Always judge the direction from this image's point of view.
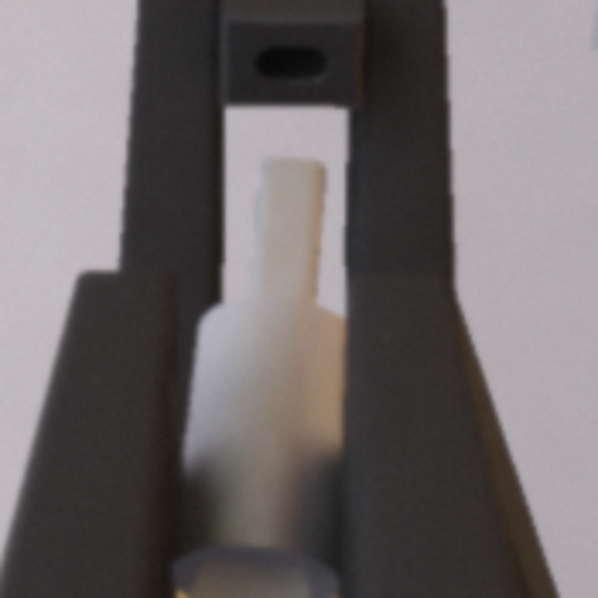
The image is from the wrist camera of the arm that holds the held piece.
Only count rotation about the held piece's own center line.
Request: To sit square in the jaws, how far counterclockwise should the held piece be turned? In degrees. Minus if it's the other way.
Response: -1

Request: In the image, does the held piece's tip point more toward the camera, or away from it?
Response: away
